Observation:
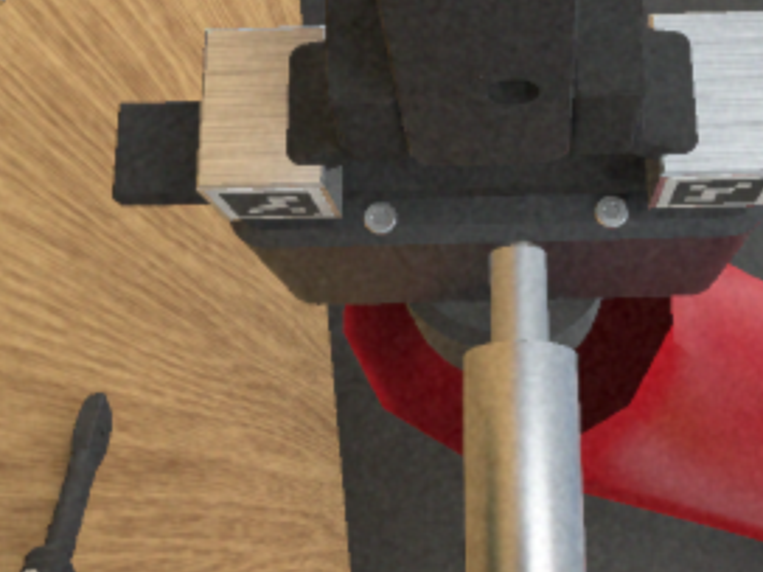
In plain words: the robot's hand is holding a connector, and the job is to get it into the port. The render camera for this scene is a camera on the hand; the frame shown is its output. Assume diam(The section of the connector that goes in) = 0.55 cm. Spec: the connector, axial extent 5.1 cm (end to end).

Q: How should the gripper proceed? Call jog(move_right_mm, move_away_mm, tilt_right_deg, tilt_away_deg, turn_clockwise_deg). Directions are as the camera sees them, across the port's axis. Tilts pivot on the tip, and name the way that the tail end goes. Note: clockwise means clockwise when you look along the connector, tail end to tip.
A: jog(0.0, 3.8, 0, 1, 0)
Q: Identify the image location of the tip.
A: [517, 247]
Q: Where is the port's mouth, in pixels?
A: [512, 92]
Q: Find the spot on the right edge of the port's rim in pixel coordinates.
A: [540, 91]
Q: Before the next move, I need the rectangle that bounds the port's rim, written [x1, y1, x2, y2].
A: [485, 79, 540, 104]
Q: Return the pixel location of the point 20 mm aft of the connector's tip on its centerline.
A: [522, 452]
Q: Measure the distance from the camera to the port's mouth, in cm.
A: 13.2 cm
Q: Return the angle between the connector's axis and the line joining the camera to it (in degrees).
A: 69
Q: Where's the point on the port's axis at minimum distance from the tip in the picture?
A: [518, 260]
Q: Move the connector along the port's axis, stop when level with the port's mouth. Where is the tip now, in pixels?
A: [512, 75]
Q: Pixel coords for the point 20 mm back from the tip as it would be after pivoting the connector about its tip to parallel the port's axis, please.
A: [524, 453]
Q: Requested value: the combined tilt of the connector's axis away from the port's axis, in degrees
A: 1
